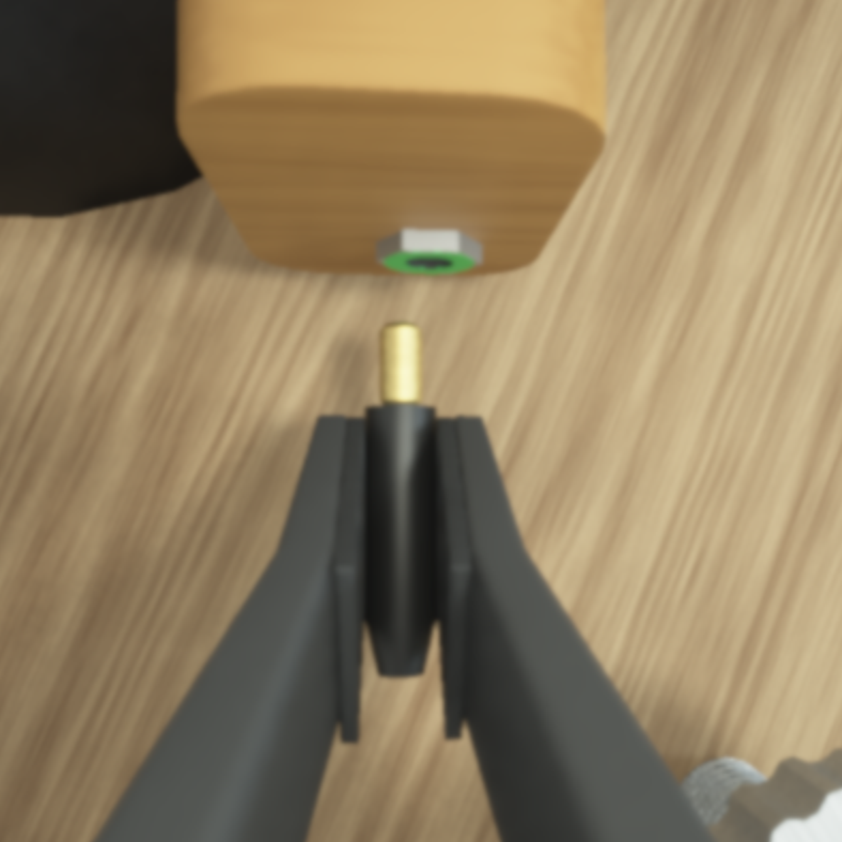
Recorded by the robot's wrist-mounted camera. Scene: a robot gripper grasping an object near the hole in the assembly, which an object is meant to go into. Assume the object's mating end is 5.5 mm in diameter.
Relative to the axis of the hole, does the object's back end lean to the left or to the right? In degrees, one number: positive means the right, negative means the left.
0
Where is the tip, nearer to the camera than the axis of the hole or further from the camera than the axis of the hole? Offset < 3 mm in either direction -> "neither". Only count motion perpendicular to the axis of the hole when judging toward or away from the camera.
Further
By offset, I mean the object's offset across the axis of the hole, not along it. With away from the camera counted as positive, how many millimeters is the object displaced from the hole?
6 mm
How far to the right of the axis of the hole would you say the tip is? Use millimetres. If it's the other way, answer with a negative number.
-4
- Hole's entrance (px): [429, 263]
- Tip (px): [400, 324]
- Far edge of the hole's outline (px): [428, 268]
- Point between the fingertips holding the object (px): [400, 493]
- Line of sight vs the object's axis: 80°
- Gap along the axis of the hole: 7 mm
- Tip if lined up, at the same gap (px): [429, 316]
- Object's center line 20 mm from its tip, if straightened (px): [400, 476]
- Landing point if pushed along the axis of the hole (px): [400, 273]
